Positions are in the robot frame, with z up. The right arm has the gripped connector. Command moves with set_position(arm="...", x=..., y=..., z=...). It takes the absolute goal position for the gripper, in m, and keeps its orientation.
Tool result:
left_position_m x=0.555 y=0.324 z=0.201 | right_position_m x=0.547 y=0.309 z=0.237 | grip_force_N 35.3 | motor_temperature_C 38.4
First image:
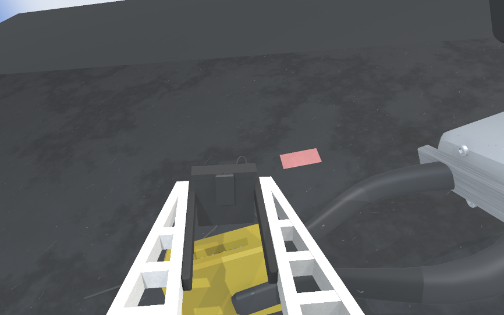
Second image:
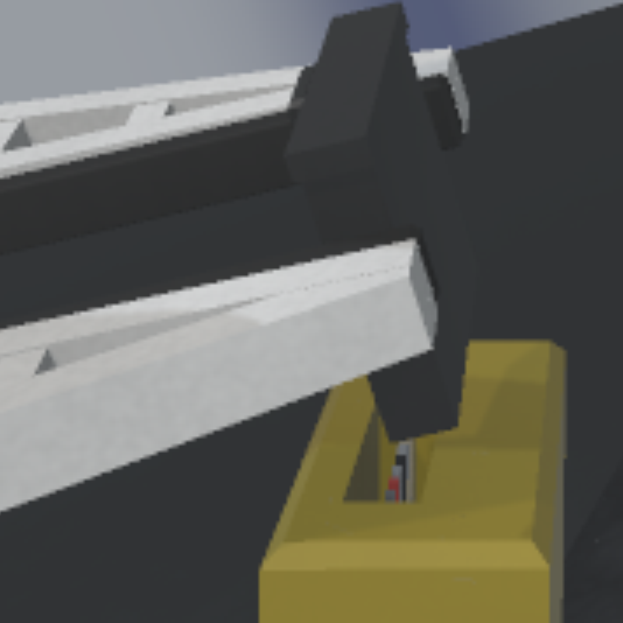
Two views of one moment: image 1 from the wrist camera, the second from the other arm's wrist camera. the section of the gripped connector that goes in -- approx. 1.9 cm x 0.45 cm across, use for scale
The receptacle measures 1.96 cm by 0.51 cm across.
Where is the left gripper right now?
x=0.555 y=0.324 z=0.201
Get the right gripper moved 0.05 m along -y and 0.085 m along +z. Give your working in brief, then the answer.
Now at x=0.547 y=0.309 z=0.237
Move by x=0.000 y=-0.050 z=0.085
x: 0.547 + 0.000 = 0.547
y: 0.309 - 0.050 = 0.259
z: 0.237 + 0.085 = 0.322
=> set_position(arm="right", x=0.547, y=0.259, z=0.322)
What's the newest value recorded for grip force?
35.3 N
